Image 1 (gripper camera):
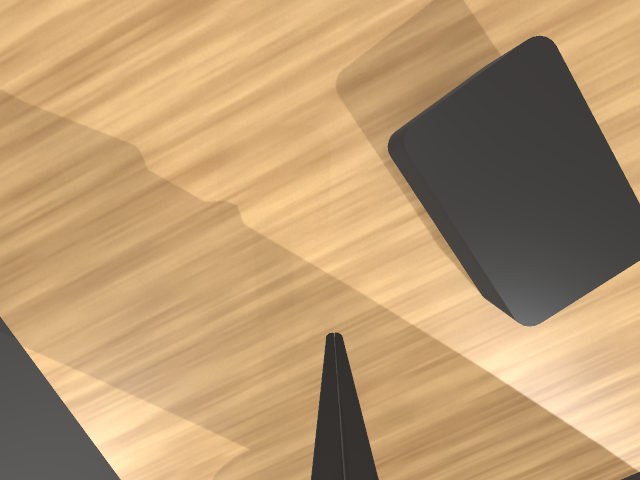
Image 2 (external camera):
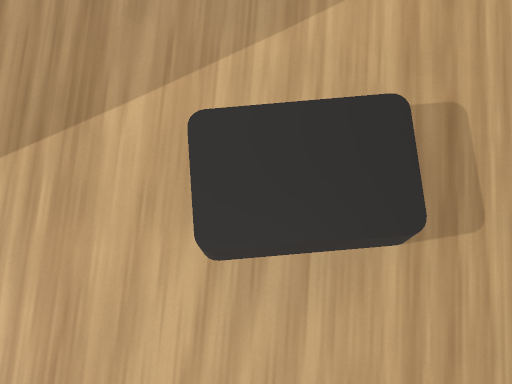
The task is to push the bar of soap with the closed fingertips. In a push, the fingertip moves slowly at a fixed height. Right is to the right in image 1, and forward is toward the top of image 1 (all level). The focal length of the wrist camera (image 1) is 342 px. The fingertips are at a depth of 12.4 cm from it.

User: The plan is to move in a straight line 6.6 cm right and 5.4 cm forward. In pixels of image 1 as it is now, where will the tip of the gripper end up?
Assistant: (530, 186)

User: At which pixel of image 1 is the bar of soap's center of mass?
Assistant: (512, 190)

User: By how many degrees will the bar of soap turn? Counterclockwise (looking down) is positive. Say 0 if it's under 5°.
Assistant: 0

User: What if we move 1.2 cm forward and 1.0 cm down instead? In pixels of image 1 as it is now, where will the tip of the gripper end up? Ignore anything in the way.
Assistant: (332, 293)

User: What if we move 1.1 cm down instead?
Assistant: (332, 322)
